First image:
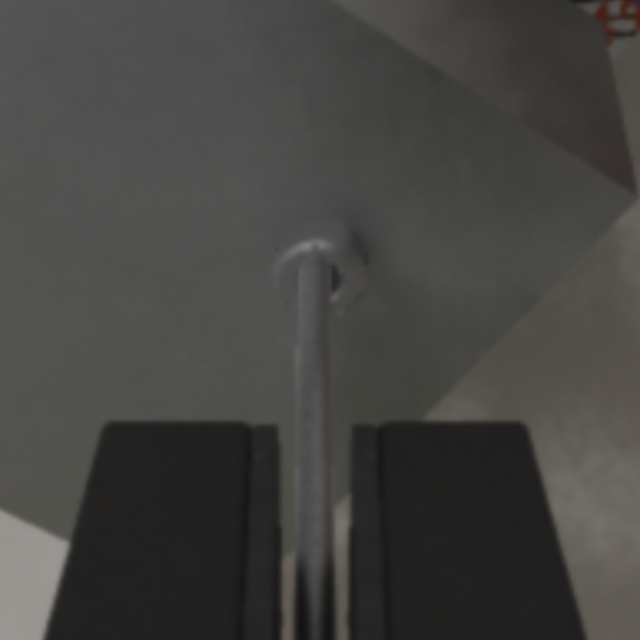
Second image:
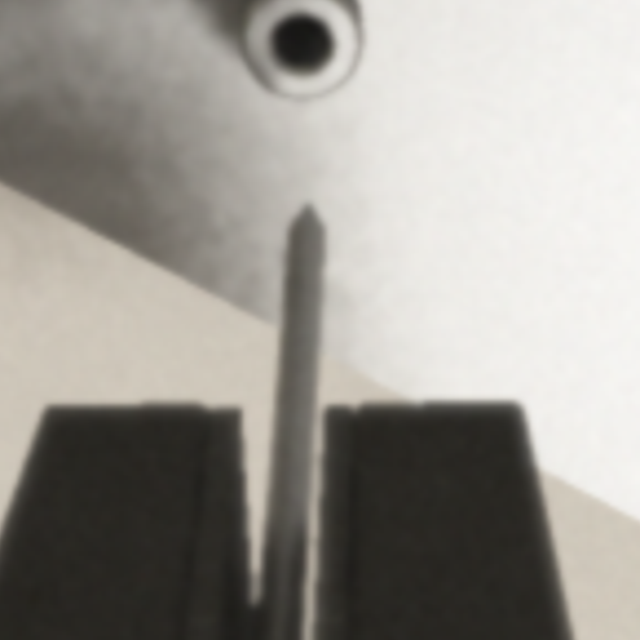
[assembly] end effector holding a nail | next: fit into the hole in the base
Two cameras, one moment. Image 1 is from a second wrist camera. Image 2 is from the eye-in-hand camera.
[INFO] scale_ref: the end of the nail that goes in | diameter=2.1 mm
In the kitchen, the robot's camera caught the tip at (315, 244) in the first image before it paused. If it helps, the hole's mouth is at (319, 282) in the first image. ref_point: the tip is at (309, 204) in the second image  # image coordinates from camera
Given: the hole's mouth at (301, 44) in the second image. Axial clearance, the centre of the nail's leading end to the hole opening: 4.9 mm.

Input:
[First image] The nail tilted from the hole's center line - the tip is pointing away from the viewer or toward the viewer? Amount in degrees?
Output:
0°

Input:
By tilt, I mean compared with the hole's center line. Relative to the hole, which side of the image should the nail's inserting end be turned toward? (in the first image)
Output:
Right

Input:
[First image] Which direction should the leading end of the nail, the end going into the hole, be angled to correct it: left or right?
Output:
right

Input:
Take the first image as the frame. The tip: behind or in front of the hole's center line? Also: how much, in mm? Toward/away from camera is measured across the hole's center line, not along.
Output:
In front, 7 mm

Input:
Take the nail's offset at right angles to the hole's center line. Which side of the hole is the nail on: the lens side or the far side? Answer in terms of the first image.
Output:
the lens side
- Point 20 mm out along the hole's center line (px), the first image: (304, 477)
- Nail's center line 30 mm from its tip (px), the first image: (315, 586)
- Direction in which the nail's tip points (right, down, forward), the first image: [0.00, -0.63, 0.78]
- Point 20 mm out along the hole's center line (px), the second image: (307, 237)
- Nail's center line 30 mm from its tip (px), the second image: (285, 546)
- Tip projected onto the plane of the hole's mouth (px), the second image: (307, 159)
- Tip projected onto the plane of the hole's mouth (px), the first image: (318, 203)

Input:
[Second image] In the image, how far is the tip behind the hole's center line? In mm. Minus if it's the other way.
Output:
7

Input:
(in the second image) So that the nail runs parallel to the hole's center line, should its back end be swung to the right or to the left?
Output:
Right

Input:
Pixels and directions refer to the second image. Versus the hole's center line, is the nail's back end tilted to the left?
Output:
Yes
